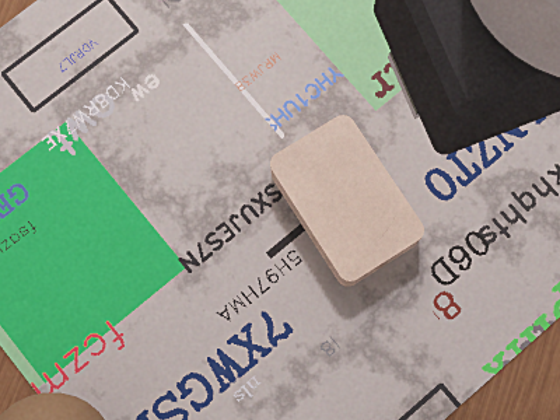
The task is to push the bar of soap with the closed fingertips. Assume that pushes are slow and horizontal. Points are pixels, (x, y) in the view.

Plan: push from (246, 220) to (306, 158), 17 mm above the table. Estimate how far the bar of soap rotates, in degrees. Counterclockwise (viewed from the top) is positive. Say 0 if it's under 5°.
-34
